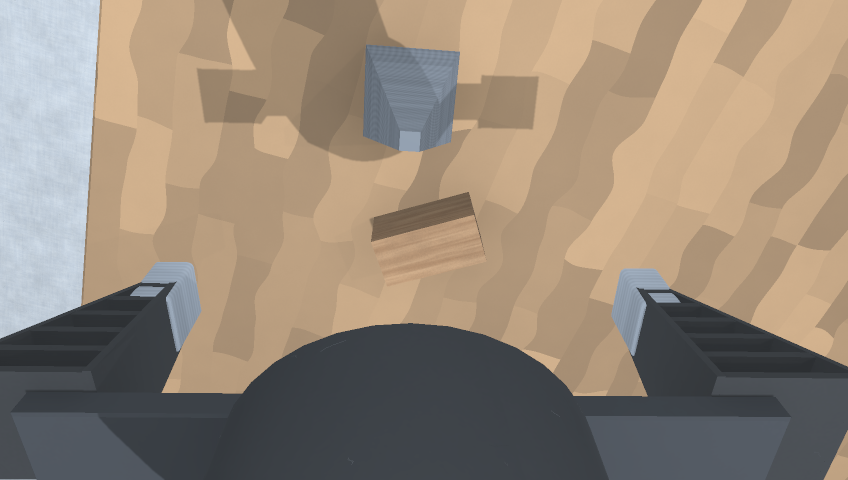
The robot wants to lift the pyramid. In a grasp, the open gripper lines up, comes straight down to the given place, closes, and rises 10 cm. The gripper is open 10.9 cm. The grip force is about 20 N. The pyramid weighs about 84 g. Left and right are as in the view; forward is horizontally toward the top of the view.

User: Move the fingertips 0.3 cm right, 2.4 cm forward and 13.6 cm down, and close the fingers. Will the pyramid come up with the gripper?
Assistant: No

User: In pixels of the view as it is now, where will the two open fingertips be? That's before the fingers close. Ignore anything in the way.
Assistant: (294, 79) and (536, 85)

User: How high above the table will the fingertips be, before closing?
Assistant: 6.9 cm

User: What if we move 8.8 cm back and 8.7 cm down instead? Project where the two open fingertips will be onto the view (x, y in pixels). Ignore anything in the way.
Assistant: (293, 349) and (528, 351)

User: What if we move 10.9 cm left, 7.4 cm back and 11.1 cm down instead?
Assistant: (71, 298) and (298, 300)
